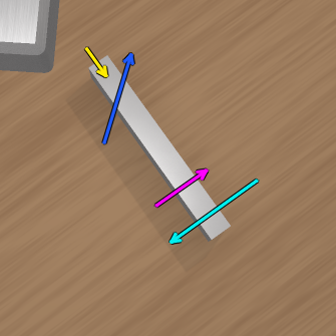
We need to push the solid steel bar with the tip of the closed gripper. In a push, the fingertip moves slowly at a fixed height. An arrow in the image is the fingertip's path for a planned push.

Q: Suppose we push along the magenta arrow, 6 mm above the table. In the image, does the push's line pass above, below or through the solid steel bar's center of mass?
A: Below it

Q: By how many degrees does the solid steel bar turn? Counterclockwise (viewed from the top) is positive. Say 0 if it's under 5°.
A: 28
